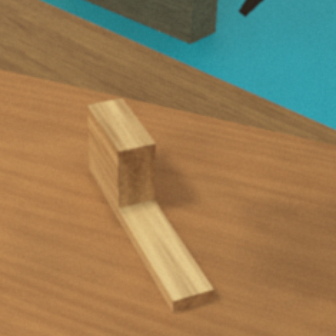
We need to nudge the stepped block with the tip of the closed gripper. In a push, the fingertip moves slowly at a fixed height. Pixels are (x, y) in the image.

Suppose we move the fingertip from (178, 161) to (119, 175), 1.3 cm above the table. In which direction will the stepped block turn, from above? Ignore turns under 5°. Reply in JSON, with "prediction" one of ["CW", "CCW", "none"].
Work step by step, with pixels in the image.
In the image, it goes mostly left.
The center of mass is at (127, 174). Projected to the push's height, it's at (127, 185).
The push's line passes above the center of mass.
Pushing left, above the center of mass, turns it counterclockwise.
Answer: {"prediction": "CCW"}
